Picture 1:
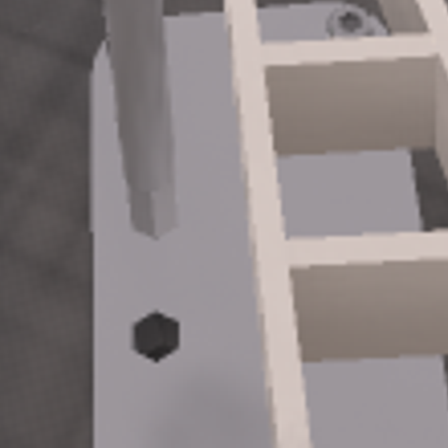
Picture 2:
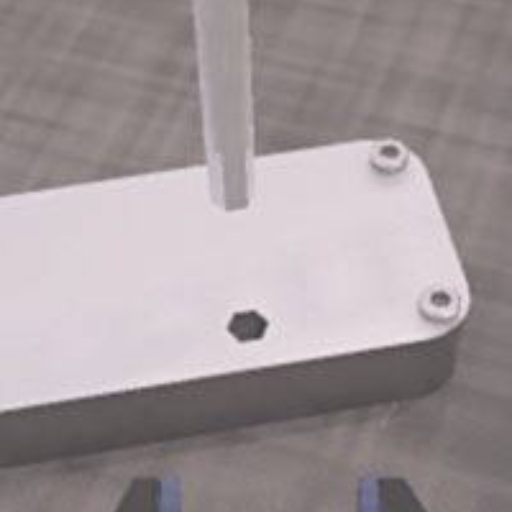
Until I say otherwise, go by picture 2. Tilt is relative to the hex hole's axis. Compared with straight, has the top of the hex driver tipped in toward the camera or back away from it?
It has tipped 5 degrees back away from the camera.
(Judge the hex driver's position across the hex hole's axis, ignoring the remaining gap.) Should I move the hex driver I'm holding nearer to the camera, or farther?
I should move it nearer.
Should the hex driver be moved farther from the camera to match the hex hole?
No
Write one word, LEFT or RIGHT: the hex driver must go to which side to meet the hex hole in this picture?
RIGHT
